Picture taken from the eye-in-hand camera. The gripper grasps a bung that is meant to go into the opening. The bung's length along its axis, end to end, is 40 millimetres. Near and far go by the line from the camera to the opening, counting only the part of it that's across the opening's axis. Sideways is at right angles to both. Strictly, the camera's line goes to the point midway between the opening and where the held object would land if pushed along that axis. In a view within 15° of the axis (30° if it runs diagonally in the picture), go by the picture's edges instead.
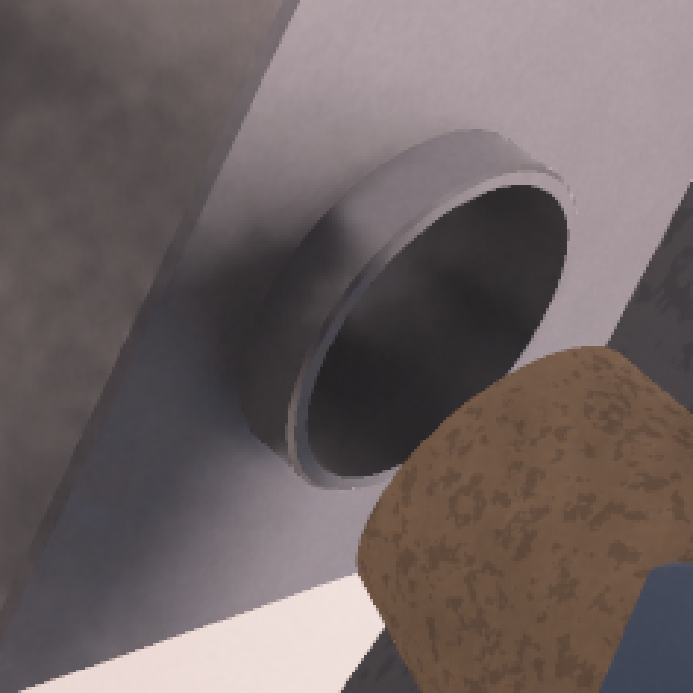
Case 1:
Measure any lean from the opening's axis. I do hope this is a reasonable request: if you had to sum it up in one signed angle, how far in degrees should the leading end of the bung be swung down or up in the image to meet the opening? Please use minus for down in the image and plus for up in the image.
-8.9°
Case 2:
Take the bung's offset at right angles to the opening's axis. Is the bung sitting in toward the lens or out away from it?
in
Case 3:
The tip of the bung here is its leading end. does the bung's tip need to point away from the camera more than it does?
no
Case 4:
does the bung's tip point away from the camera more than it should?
yes
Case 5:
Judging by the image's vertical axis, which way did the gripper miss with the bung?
Down
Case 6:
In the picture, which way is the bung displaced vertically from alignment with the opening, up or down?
Down
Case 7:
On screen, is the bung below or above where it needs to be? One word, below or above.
below
